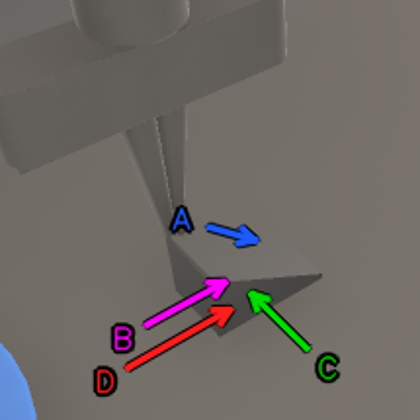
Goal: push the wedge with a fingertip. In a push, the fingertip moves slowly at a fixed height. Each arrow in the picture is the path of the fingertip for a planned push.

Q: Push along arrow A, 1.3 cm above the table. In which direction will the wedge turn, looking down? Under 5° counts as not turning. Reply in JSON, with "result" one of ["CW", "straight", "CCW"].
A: {"result": "CW"}

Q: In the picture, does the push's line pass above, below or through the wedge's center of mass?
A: Above it

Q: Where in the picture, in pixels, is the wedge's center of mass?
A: (233, 274)

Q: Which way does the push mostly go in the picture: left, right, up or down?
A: right

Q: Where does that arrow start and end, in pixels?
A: From (209, 227) to (255, 240)
